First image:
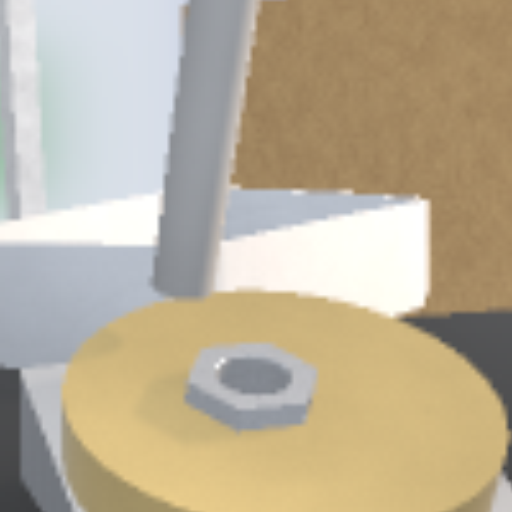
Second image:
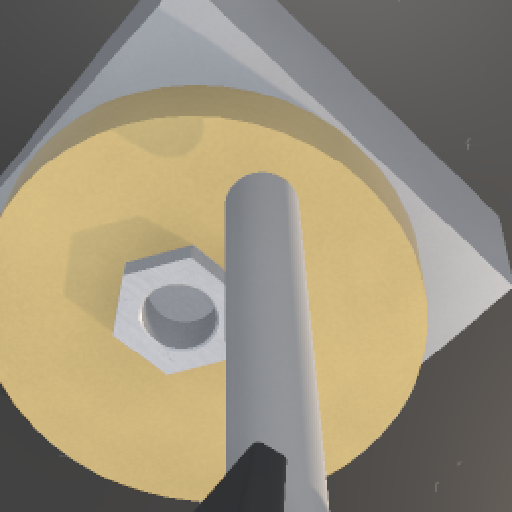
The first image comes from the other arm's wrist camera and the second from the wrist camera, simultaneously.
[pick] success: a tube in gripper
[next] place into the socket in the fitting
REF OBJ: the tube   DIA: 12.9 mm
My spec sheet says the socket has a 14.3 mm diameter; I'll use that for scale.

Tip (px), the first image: (182, 285)
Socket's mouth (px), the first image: (253, 374)
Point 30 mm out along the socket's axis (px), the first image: (268, 234)
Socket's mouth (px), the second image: (178, 318)
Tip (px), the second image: (262, 206)
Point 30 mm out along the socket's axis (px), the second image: (164, 408)
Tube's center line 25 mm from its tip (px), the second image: (266, 281)
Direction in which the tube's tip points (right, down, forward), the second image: [-0.08, -0.65, 0.76]
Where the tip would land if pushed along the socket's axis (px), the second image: (263, 195)
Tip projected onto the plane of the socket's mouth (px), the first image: (181, 304)

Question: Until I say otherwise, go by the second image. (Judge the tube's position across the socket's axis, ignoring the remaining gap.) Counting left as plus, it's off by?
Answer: -12.8 mm

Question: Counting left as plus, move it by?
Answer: 12.8 mm

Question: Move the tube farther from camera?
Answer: Yes

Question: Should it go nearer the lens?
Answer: No

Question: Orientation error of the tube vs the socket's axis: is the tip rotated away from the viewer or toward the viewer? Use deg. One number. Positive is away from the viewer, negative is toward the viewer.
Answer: -1.8

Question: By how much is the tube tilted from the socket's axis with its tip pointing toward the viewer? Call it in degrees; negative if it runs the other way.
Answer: 1.8

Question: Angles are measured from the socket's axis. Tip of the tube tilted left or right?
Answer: Left

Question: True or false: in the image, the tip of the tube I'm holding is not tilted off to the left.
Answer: False
